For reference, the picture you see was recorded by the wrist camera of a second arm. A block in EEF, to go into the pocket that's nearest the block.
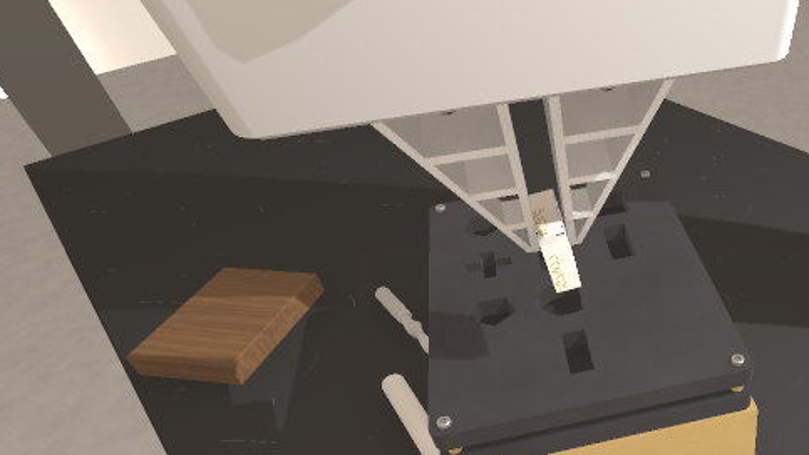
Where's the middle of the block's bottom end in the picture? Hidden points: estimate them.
[564, 268]
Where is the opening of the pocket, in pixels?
[577, 351]
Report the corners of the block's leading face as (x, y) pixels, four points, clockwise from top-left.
[548, 251], [569, 245], [580, 286], [558, 292]
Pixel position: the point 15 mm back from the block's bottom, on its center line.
[552, 234]
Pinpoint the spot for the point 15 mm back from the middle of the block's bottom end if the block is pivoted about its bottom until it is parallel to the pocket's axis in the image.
[556, 230]
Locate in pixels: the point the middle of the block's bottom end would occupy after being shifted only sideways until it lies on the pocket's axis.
[561, 266]
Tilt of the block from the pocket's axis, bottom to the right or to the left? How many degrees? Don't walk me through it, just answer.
Right, 6.0 degrees
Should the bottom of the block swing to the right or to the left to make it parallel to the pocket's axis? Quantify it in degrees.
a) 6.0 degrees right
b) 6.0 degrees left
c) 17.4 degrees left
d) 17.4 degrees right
b
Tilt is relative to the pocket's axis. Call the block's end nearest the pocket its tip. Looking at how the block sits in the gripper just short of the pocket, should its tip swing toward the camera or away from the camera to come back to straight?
Its tip should swing 6.3° toward the camera.
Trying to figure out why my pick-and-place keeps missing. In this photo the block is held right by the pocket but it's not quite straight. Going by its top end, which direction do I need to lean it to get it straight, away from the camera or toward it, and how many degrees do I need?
Away from the camera, 6.3°
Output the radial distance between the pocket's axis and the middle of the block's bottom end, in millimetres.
1.5 mm
